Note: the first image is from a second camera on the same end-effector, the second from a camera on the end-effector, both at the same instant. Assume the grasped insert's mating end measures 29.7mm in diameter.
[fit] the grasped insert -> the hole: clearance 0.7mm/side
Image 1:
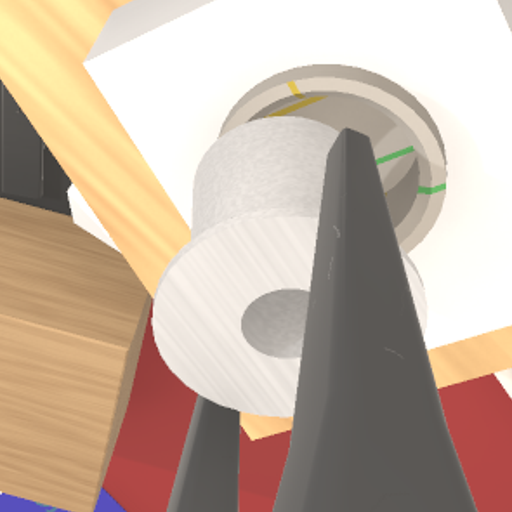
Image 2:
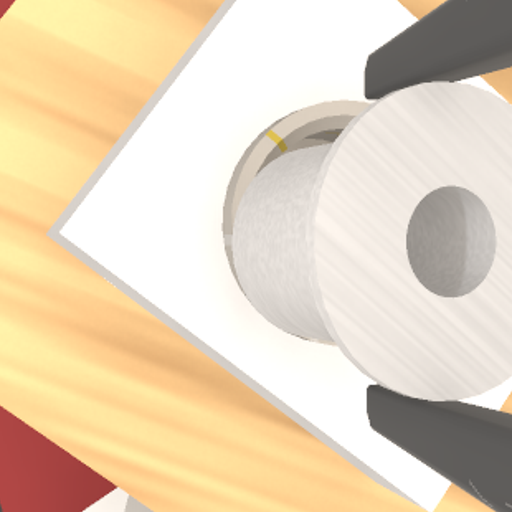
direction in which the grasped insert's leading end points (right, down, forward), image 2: [-0.42, -0.02, 0.91]
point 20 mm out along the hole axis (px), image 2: (405, 220)
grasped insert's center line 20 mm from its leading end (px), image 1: (285, 267)
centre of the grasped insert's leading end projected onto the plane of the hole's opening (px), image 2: (310, 242)
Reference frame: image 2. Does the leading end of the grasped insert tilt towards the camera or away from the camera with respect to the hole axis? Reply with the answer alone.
towards
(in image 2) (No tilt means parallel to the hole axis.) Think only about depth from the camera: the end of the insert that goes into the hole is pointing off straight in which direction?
Toward the camera
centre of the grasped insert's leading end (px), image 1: (280, 190)
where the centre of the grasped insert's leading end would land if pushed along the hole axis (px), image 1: (282, 180)
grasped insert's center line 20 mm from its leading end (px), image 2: (392, 242)
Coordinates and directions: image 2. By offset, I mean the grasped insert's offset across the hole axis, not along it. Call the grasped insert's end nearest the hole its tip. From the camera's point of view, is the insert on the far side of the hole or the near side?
The near side
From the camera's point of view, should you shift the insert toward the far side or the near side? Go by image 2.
The far side
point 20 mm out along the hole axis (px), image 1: (316, 251)
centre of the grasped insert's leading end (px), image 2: (317, 242)
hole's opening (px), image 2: (349, 223)
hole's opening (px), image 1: (326, 183)
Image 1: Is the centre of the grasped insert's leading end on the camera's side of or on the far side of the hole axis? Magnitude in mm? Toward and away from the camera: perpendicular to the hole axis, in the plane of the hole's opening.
1 mm to the far side
